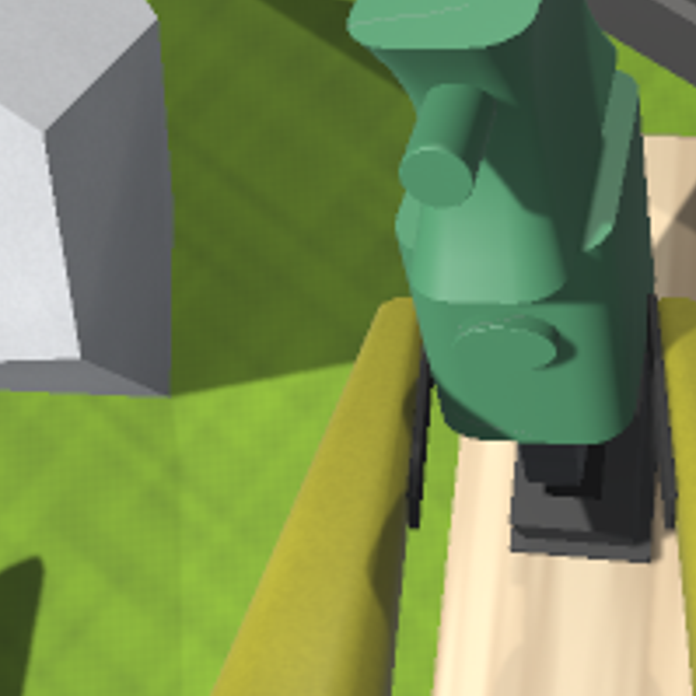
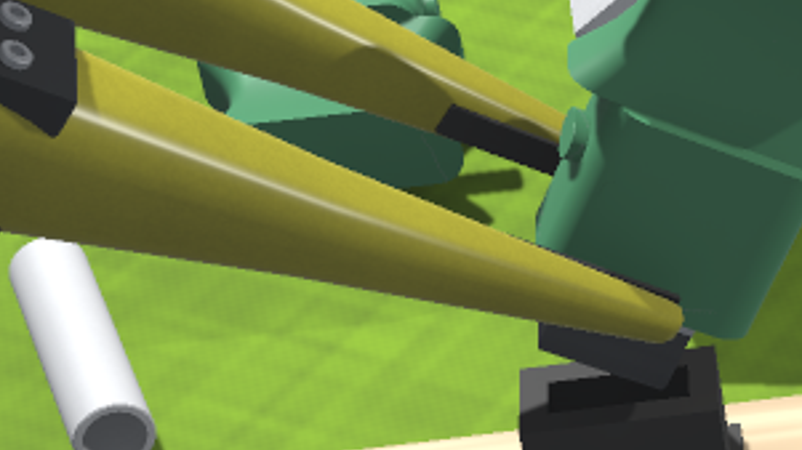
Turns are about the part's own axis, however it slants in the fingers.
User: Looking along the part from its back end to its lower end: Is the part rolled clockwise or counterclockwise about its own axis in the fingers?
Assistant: Clockwise
